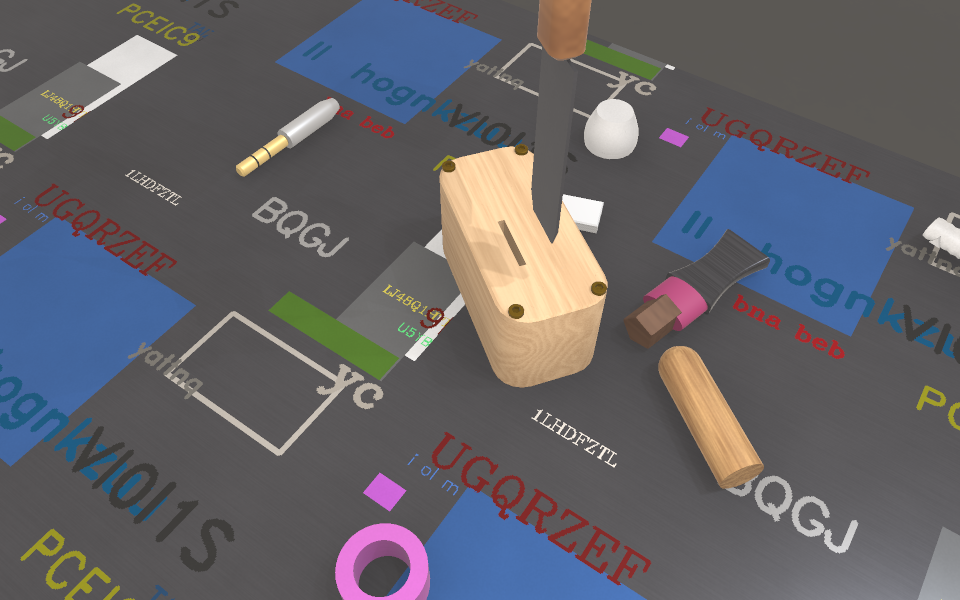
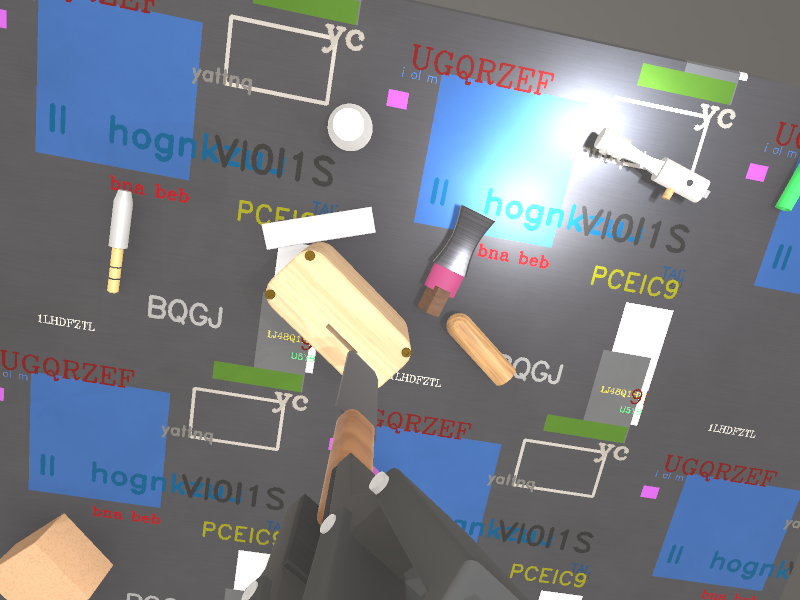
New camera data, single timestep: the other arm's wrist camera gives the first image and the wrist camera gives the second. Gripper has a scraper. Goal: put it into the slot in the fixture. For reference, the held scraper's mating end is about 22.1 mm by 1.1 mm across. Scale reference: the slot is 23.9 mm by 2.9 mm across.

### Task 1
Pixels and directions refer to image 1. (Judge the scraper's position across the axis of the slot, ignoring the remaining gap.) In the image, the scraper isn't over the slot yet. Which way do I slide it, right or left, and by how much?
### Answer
Left, 10.8 mm

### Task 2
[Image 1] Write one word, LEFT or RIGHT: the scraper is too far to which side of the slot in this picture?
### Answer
RIGHT

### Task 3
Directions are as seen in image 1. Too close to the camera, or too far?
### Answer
Too close.

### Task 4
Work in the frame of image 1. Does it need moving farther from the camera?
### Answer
Yes.

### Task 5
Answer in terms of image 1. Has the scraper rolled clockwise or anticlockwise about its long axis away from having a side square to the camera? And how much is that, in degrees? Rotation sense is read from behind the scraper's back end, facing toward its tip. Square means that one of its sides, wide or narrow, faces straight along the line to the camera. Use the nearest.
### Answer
Anticlockwise, 25.9°
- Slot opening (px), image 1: [511, 242]
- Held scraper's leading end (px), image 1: [542, 226]
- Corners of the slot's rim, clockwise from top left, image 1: [497, 221], [504, 219], [526, 264], [519, 266]
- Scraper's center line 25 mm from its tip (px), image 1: [548, 173]
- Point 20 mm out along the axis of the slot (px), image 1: [513, 205]
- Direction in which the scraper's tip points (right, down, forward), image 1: [0.00, 0.61, 0.79]
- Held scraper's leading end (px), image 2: [363, 361]
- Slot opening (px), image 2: [341, 339]
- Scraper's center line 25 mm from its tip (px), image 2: [361, 378]
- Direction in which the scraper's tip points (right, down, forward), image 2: [-0.03, -0.22, 0.97]
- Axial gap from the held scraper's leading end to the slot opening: 20.6 mm
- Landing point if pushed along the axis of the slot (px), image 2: [365, 348]
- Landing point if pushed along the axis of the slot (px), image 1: [539, 264]
